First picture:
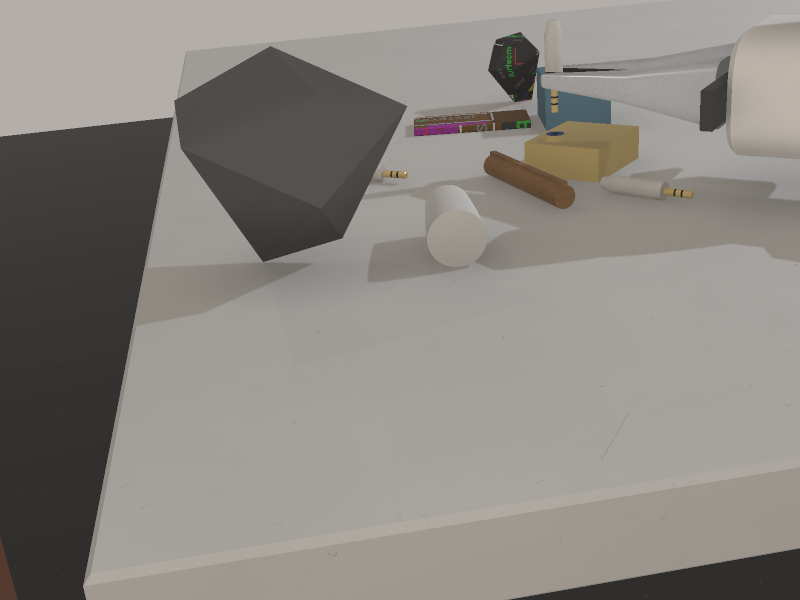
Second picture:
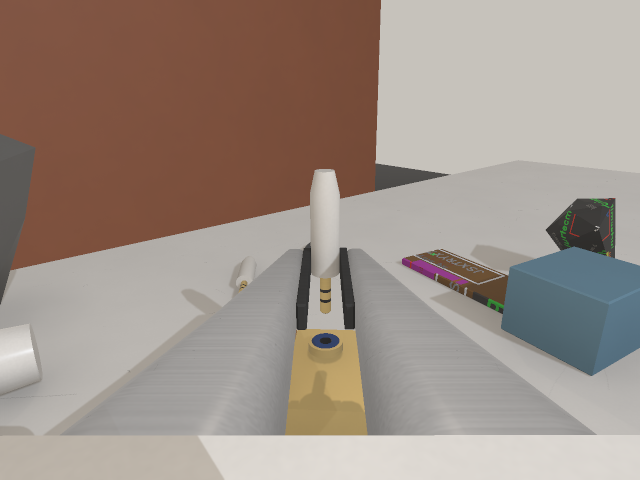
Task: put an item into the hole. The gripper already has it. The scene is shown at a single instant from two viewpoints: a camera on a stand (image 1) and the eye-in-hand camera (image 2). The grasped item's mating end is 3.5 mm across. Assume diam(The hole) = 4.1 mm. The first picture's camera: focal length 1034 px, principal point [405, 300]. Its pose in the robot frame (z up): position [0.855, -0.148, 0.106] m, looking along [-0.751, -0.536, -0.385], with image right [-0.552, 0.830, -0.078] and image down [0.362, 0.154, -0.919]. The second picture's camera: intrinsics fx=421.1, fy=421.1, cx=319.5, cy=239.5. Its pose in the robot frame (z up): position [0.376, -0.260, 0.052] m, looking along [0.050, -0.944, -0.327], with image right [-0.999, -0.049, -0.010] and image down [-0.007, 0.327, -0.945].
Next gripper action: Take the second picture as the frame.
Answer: It's lined up and straight, so slide it straight in.

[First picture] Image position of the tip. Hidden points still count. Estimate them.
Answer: [554, 112]

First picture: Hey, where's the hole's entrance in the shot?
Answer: [555, 133]

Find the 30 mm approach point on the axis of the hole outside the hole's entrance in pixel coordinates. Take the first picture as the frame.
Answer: [553, 75]

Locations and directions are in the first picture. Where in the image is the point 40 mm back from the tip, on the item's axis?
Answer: [553, 32]

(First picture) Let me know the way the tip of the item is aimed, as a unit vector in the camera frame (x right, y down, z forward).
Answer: [0.08, 0.92, 0.39]

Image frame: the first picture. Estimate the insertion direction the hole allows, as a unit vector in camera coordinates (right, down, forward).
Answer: [0.08, 0.92, 0.39]

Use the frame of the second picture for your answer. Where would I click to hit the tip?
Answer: [325, 311]

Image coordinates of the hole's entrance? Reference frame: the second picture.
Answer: [325, 340]

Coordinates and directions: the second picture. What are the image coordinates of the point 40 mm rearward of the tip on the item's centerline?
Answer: [324, 191]

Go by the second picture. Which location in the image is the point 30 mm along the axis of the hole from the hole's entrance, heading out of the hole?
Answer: [325, 257]

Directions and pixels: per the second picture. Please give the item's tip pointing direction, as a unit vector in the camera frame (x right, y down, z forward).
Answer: [0.01, 0.95, 0.33]

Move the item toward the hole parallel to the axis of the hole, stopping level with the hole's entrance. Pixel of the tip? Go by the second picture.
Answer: [325, 340]

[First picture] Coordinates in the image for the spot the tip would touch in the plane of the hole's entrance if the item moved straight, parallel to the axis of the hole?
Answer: [555, 133]

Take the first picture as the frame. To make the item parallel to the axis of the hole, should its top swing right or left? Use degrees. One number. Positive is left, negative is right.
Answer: 0
